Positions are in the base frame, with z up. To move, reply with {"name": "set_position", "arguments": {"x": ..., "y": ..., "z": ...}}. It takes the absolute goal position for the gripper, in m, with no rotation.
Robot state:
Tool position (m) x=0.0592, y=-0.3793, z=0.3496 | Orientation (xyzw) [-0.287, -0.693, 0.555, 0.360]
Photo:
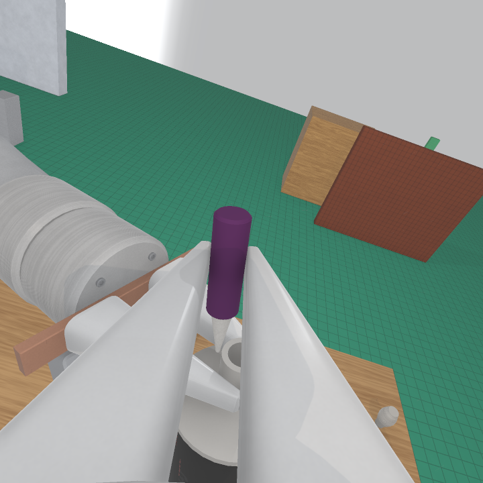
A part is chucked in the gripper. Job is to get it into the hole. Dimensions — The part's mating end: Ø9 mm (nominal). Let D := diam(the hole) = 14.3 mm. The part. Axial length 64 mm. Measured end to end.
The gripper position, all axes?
x=0.0592, y=-0.3793, z=0.3496

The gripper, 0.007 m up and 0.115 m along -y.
{"name": "set_position", "arguments": {"x": 0.0592, "y": -0.4943, "z": 0.3566}}

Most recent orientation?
[-0.287, -0.693, 0.555, 0.360]
